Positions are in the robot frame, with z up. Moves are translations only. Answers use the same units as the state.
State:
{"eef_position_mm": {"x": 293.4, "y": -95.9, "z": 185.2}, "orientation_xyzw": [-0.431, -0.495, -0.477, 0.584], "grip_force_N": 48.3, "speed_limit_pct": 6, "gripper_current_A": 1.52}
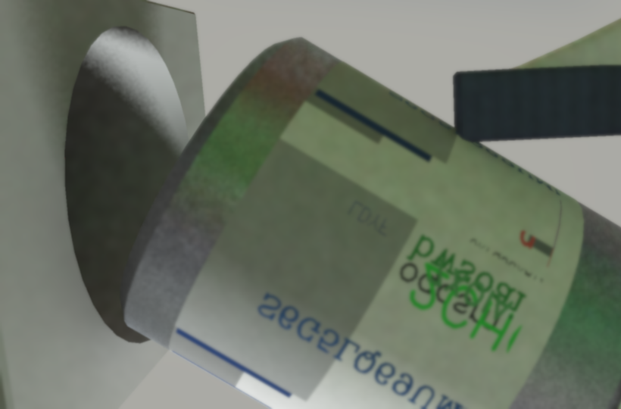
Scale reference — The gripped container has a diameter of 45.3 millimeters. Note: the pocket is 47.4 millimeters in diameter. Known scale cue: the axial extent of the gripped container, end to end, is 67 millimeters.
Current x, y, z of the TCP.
{"x": 293.4, "y": -95.9, "z": 185.2}
